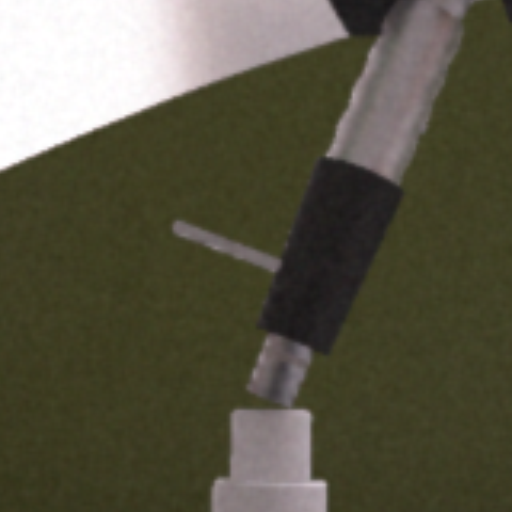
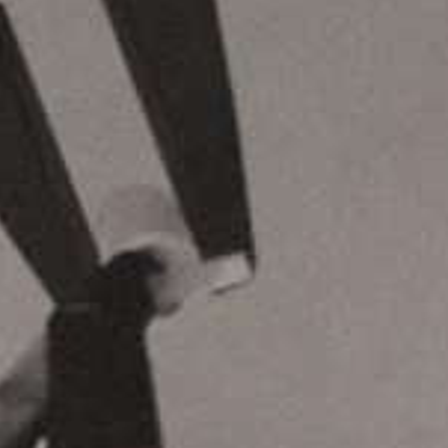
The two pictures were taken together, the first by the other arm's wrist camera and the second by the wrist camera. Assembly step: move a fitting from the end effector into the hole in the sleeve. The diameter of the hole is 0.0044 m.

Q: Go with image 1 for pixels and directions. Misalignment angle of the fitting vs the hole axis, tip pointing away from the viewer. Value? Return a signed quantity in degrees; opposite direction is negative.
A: 5
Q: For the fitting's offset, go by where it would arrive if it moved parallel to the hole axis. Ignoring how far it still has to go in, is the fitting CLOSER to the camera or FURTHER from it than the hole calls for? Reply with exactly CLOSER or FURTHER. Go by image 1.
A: CLOSER
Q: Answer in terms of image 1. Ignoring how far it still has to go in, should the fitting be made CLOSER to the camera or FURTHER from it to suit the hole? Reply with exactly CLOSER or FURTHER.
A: FURTHER
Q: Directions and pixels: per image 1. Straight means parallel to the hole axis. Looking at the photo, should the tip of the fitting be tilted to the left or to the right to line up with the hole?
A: To the right.
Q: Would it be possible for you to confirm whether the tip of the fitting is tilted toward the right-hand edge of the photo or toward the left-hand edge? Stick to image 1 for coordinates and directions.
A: It is tilted toward the left-hand edge.
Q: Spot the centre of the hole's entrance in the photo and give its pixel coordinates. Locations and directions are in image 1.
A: [271, 409]
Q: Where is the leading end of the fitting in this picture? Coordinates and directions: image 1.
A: [269, 398]
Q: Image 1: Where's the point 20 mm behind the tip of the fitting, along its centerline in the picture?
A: [359, 180]
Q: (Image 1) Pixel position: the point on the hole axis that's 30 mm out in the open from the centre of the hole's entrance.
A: [279, 85]
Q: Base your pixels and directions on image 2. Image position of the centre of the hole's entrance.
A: [161, 297]
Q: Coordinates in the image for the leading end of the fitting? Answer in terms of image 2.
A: [150, 264]
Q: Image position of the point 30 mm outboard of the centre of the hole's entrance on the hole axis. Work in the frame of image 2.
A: [197, 410]
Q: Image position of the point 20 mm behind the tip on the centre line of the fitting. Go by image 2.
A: [87, 338]
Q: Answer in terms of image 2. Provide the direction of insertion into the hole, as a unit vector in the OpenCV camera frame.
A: [0.00, -0.36, 0.93]
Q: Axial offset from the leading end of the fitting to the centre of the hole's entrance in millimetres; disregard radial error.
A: 0.8 mm
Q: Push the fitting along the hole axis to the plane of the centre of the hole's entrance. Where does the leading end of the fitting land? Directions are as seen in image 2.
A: [150, 261]
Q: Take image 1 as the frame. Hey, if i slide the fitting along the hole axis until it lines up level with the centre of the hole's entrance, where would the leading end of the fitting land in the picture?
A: [268, 408]
